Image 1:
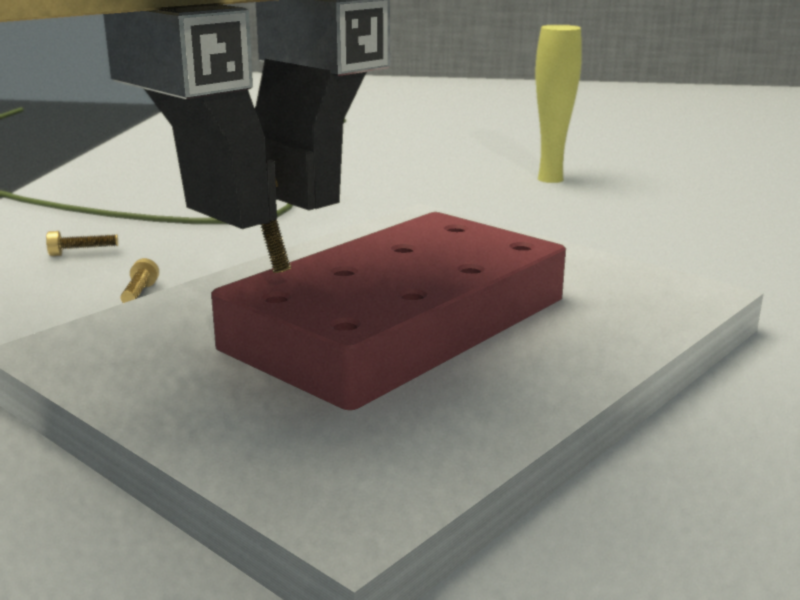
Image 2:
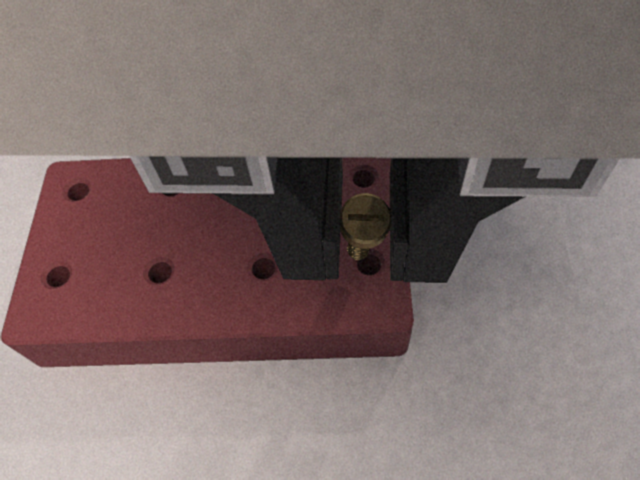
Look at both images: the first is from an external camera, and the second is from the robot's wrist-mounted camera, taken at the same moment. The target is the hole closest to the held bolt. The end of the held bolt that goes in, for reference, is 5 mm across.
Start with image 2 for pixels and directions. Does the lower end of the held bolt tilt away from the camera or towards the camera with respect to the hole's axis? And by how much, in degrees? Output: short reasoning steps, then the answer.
If it were straight, the held bolt would be seen about 30° from end-on
It's seen about 14° from end-on
Its rear end leans 30 - 14 = 16° towards the camera, so its lower end points away from the camera
Answer: 16° away
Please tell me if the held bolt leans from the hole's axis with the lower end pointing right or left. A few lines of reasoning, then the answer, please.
Lower end at [357, 249]
20 mm back along its center line: [364, 225]
If it were straight, that would be at [357, 197]
The difference has a component of 6.7 px right
At about 5.28 px/mm, that's 6.7 / 5.28 = 1.3 mm
Its rear end leans asin(1.3 / 20) = 4° that way, so its lower end points left
Answer: Left
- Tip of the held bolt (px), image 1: [282, 270]
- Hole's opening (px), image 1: [276, 297]
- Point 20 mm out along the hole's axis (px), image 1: [272, 222]
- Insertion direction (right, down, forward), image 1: [0.00, 0.92, 0.39]
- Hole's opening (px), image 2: [369, 262]
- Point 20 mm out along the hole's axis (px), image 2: [370, 215]
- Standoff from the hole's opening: 6.6 mm
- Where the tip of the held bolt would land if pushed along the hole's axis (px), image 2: [358, 263]
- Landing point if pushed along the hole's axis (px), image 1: [283, 294]
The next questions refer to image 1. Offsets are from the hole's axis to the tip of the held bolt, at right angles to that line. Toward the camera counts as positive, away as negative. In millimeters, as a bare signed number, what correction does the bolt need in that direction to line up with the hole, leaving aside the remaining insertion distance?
1.7
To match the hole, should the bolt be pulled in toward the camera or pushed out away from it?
Pulled in
